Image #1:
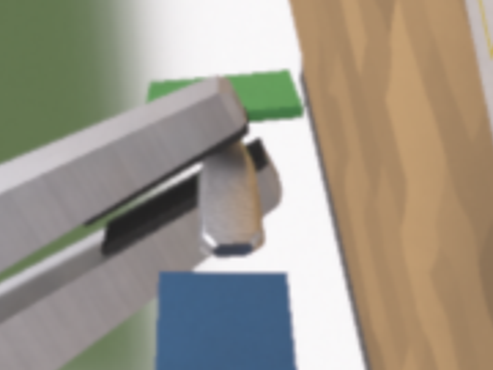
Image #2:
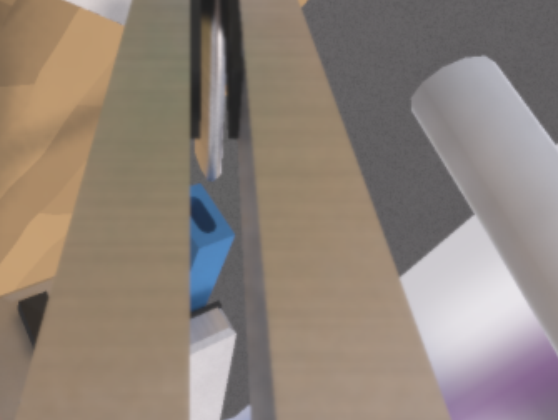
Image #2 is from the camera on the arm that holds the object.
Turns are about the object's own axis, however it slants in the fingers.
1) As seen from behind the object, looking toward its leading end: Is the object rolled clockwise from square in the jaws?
No

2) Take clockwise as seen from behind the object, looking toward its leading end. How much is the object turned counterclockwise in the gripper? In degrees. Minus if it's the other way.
24

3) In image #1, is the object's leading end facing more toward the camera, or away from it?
Toward

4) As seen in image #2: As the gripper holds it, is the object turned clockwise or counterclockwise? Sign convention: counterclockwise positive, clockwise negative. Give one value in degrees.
24

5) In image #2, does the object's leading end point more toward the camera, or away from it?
Away
